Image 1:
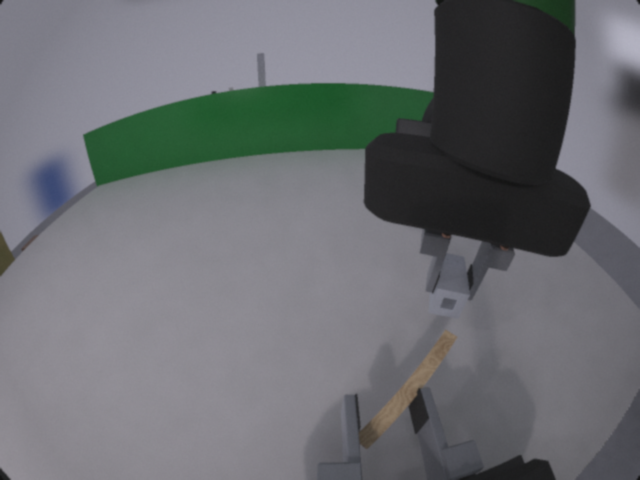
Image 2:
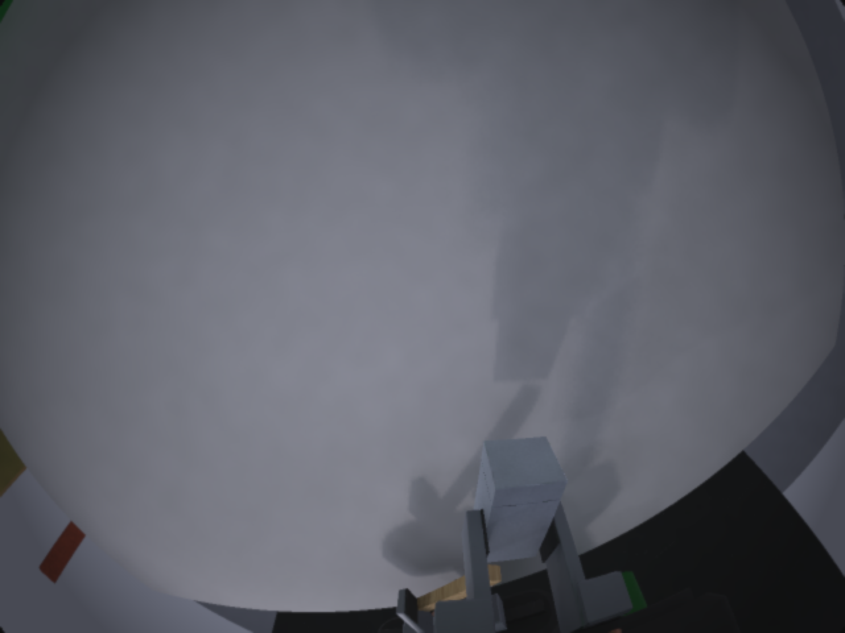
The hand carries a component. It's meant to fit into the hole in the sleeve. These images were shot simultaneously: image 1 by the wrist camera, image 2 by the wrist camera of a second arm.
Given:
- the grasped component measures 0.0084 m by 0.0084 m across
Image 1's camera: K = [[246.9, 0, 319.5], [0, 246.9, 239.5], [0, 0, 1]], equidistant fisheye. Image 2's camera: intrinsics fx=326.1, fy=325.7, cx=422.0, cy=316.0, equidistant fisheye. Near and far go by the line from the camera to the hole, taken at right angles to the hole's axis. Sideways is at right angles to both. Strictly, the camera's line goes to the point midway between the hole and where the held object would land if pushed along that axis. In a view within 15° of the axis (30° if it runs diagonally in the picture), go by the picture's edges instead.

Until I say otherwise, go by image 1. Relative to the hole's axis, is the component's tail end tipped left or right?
left
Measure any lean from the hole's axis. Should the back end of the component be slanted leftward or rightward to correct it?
It should be slanted rightward.
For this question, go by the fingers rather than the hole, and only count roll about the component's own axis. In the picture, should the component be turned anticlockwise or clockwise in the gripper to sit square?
clockwise
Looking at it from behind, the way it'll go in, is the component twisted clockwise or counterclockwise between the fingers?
counterclockwise
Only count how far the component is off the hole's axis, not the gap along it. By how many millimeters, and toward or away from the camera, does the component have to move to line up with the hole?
1.7 mm away from the camera.
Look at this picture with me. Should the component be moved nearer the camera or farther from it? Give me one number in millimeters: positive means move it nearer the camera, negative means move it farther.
-1.7 mm
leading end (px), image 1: (449, 337)
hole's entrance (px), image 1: (448, 304)
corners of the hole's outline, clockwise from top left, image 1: (444, 298), (457, 300), (452, 310), (440, 308)
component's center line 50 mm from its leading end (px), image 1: (396, 406)
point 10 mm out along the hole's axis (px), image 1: (448, 315)
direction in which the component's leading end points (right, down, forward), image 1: [0.73, -0.47, 0.49]
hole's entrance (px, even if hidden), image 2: (502, 537)
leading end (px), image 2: (493, 572)
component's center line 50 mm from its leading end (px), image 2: (441, 597)
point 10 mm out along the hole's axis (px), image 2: (498, 550)
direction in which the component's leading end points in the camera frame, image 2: [0.43, -0.80, -0.41]
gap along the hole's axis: 29.0 mm
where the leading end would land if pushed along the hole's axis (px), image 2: (503, 541)
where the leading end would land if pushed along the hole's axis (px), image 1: (449, 302)
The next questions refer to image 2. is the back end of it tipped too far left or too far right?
left
